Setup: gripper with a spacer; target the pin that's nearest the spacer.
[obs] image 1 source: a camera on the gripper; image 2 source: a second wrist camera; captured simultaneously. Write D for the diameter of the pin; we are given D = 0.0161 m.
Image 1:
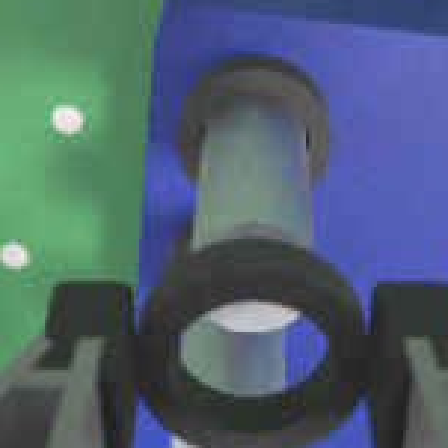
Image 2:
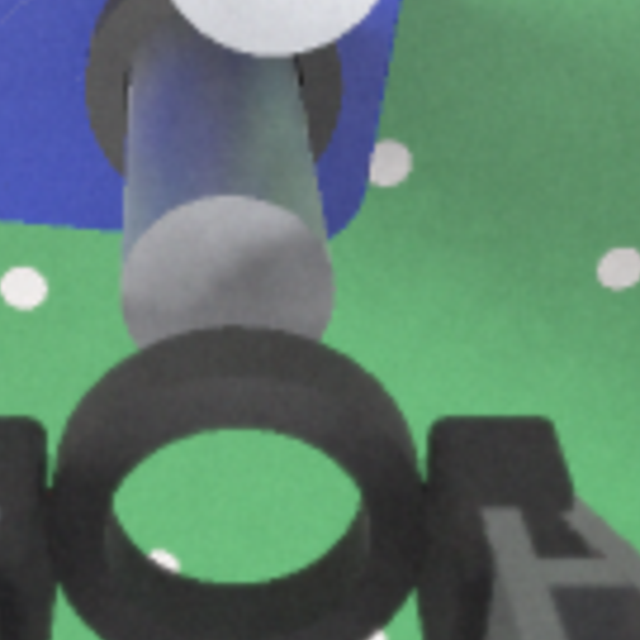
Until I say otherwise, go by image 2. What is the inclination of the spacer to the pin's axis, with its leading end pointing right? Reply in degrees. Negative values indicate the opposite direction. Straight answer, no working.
+1
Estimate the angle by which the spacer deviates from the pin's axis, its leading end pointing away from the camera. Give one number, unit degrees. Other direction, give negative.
0
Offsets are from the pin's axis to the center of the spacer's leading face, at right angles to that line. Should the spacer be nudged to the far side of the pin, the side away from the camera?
No
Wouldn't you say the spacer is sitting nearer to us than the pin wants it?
No
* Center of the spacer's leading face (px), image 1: (251, 334)
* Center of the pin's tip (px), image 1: (252, 279)
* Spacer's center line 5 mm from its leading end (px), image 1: (252, 363)
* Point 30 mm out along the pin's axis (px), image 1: (250, 441)
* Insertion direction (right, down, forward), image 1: [0.02, -0.58, 0.81]
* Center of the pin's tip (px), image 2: (227, 296)
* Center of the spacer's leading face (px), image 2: (236, 483)
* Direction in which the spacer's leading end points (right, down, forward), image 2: [0.00, -0.59, 0.81]
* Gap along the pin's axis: 1.8 cm
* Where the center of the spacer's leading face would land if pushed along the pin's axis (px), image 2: (227, 347)
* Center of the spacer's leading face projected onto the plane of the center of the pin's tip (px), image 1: (252, 249)
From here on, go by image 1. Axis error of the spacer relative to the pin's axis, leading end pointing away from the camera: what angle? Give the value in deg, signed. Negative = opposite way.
0
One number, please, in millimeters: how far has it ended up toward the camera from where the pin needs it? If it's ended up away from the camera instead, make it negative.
+4 mm
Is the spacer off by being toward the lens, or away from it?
Toward the lens, 4 mm.
